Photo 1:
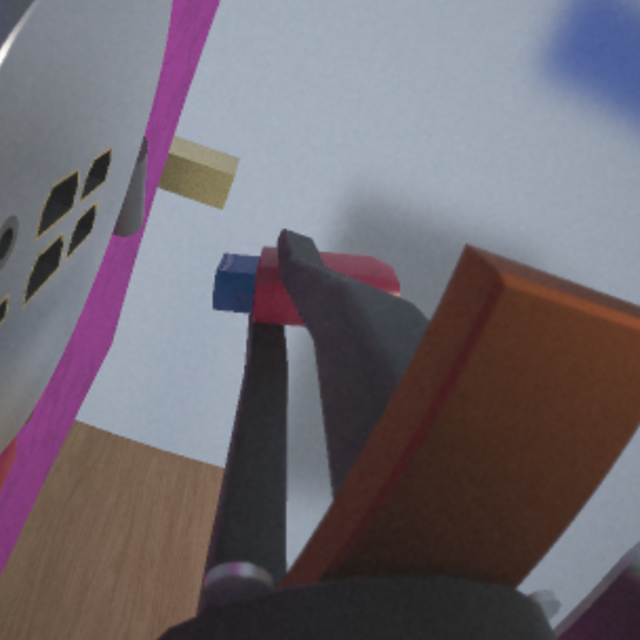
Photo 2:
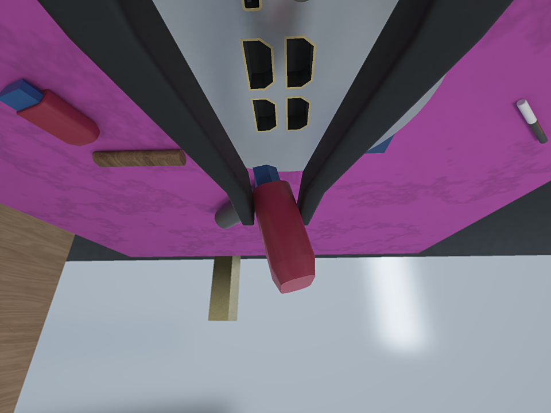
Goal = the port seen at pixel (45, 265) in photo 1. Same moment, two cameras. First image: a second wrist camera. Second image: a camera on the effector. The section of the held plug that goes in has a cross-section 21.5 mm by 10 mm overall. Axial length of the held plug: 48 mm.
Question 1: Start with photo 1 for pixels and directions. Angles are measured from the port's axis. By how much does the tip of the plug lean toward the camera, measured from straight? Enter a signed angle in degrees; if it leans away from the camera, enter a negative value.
-10°
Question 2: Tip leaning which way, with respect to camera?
Away from the camera.
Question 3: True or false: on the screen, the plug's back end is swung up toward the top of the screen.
True
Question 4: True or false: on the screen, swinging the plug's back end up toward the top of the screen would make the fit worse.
True
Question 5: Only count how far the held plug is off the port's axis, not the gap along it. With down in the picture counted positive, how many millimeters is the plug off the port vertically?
-12.2 mm
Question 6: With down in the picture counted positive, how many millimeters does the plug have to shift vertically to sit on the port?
12.2 mm
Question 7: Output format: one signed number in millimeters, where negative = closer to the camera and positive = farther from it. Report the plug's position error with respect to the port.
22.0
